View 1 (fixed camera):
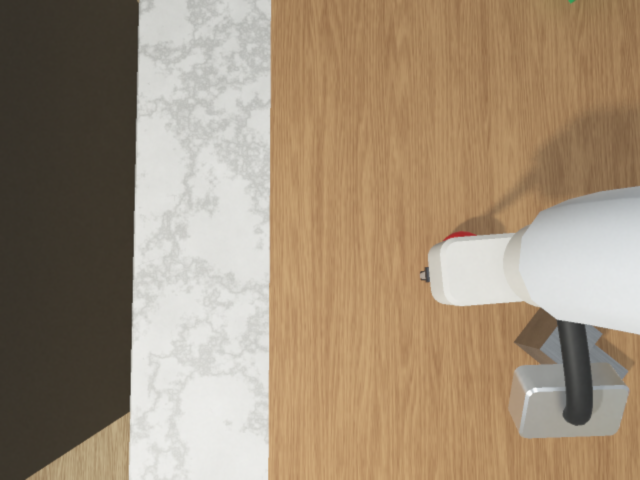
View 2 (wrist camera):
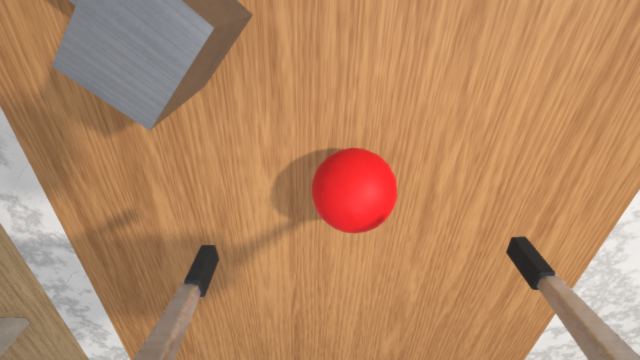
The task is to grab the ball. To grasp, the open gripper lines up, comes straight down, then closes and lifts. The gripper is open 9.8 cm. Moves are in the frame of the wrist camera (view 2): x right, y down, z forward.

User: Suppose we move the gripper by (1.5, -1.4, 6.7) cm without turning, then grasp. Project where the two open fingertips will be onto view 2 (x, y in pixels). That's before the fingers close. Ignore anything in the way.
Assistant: (284, 199) and (462, 194)

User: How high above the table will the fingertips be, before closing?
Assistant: 1.7 cm

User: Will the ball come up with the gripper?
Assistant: Yes.

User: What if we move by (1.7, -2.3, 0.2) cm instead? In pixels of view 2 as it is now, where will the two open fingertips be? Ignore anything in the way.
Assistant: (269, 185) and (555, 176)
